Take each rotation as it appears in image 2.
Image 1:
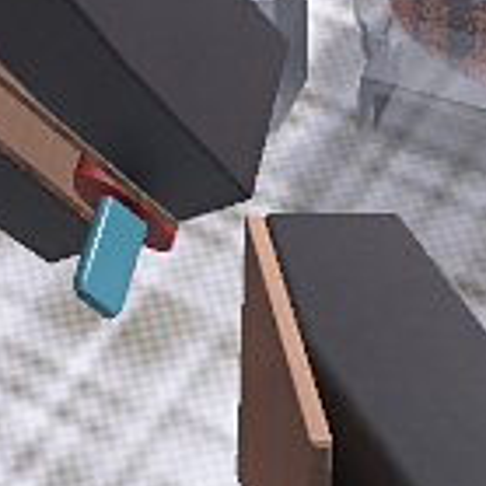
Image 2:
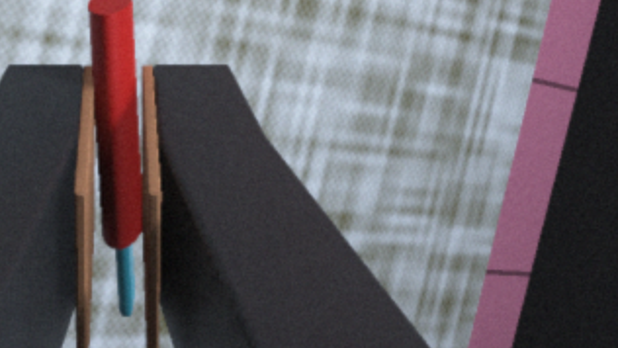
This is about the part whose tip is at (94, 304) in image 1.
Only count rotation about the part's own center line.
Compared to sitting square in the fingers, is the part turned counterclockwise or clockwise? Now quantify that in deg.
Clockwise, 6°
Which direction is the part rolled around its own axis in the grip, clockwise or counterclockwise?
Clockwise
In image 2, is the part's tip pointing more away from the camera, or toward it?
Away
